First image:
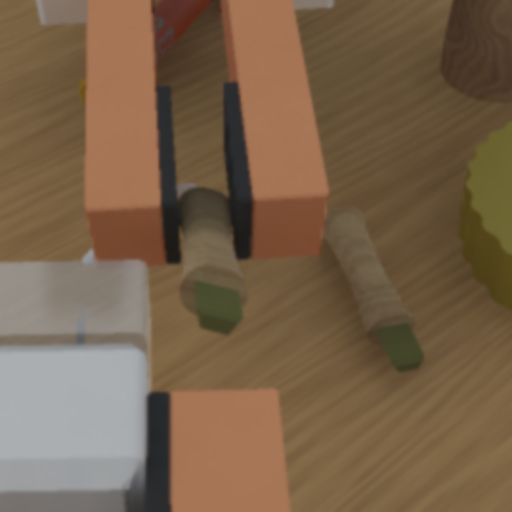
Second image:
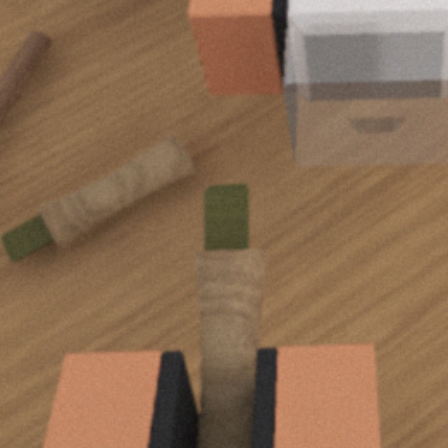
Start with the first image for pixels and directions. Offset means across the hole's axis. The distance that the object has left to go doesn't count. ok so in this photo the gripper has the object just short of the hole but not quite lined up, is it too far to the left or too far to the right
too far to the right
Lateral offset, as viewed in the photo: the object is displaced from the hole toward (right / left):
Right
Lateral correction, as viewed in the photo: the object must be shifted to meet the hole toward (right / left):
Left
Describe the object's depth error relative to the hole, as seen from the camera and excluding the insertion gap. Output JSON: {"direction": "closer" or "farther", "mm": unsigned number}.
{"direction": "farther", "mm": 7.0}
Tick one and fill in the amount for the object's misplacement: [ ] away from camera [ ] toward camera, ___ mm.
Away from camera, 7.0 mm
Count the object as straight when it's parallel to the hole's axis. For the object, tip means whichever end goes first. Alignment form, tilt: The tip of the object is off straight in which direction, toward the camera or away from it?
The tip is off straight by 26° toward the camera.
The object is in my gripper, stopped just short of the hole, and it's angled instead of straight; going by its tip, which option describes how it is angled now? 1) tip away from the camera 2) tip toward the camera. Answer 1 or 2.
2
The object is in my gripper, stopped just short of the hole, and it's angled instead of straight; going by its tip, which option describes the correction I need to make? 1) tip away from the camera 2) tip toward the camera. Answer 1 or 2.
1
